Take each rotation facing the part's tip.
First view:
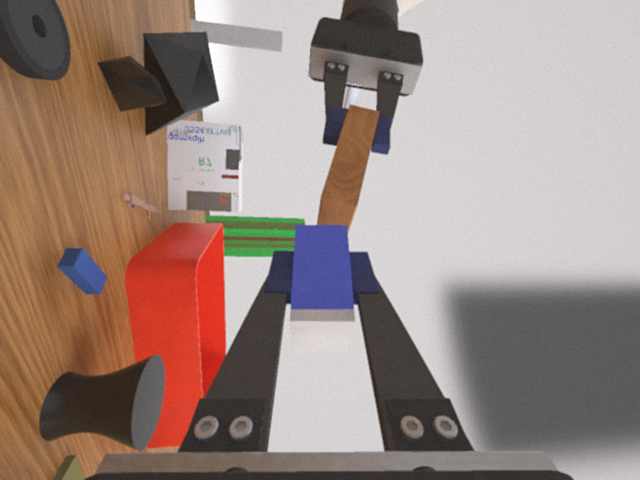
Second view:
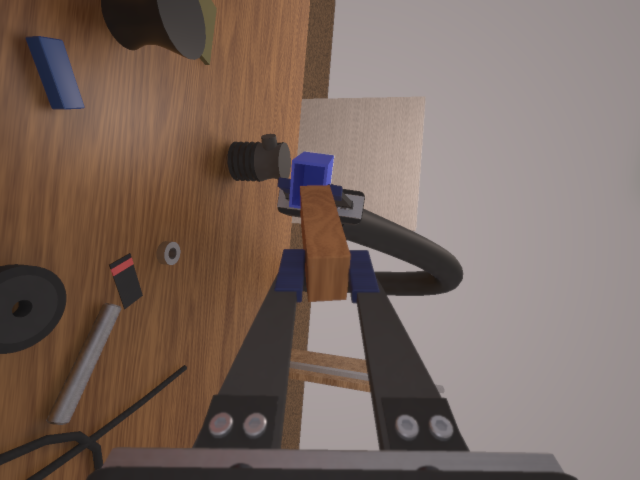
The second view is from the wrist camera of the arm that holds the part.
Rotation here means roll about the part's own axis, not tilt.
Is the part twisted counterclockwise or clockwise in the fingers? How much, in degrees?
0 deg
